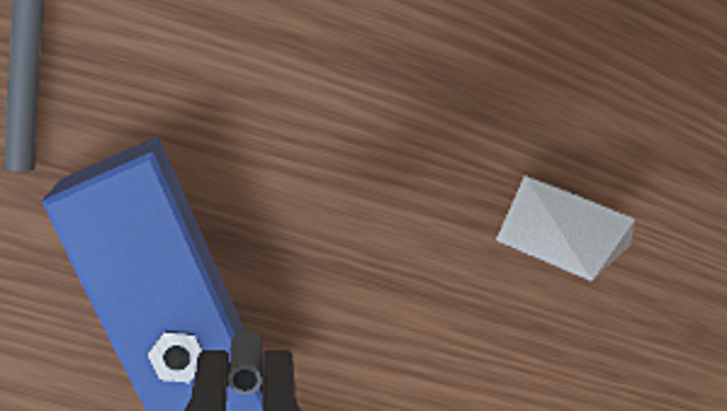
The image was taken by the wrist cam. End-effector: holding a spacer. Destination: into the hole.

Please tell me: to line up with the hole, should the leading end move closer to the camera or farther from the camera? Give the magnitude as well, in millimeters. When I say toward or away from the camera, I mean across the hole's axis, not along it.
Farther, 14.1 mm
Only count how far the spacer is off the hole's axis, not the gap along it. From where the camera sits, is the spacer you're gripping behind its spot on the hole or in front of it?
In front
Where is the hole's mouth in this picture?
[176, 358]
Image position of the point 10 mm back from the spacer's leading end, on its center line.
[245, 368]
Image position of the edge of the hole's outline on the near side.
[176, 345]
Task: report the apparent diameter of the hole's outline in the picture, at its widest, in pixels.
28 px
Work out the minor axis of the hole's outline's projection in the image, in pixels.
26 px
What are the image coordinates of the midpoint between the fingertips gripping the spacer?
[245, 362]
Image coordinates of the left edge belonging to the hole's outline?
[162, 358]
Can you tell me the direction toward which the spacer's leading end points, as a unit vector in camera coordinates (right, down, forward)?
[0.00, -0.39, 0.92]
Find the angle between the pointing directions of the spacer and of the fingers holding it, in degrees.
0 degrees
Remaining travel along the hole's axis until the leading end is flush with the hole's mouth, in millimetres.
27.2 mm
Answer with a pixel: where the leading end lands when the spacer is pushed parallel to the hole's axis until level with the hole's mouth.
[240, 299]
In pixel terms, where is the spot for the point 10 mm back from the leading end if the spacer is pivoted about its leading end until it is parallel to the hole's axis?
[249, 365]
